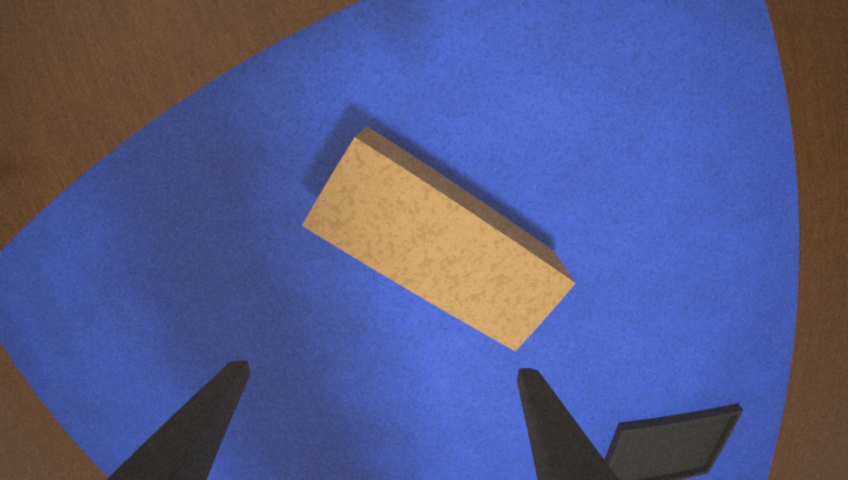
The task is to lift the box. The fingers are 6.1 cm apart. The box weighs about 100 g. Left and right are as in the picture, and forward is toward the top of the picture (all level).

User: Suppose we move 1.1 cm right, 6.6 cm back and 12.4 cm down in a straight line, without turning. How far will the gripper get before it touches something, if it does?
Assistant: All the way
